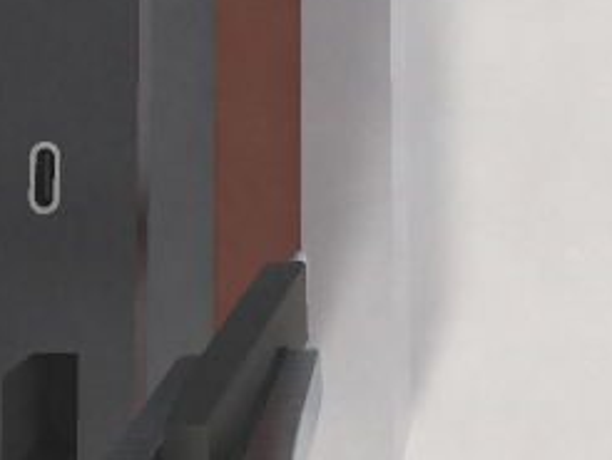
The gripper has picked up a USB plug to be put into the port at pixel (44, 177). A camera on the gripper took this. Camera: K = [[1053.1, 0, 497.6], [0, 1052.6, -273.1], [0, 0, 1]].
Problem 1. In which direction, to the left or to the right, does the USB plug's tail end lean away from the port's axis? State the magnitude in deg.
left, 1°
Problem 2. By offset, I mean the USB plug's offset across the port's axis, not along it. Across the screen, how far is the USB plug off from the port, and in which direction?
39.0 mm to the right
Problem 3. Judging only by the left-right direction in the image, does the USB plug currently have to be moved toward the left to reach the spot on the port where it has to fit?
Yes
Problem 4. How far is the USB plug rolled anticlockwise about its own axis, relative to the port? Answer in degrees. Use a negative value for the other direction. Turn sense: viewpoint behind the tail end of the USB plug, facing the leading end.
2
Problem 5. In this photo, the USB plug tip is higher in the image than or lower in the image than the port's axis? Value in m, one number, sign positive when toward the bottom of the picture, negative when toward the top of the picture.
0.0130
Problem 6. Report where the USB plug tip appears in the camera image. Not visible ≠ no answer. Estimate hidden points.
[299, 280]
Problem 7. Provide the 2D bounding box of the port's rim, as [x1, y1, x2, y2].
[34, 147, 54, 207]
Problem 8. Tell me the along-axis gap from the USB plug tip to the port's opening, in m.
0.0026 m
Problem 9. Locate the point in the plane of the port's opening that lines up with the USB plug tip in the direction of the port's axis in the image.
[303, 272]
